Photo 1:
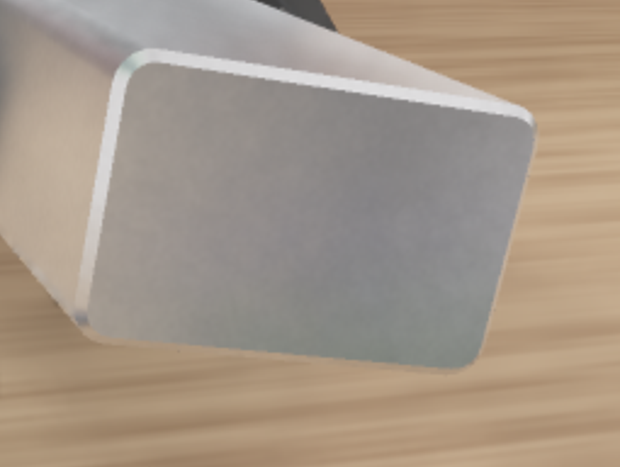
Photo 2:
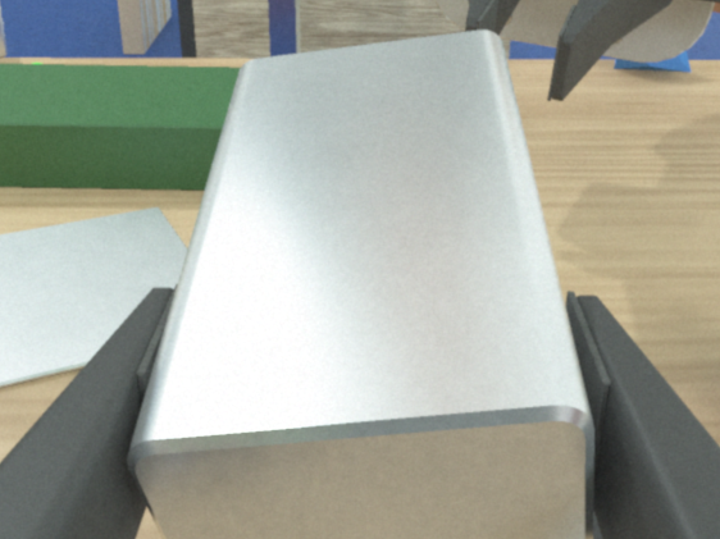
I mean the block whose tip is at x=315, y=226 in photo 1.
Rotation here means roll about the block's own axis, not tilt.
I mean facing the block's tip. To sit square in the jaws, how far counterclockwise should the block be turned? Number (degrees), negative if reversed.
+9
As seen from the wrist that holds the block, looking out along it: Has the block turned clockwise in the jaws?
No
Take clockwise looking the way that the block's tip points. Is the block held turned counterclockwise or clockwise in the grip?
Counterclockwise
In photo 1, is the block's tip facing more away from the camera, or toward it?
Toward
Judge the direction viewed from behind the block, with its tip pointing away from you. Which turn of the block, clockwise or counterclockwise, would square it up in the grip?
Clockwise
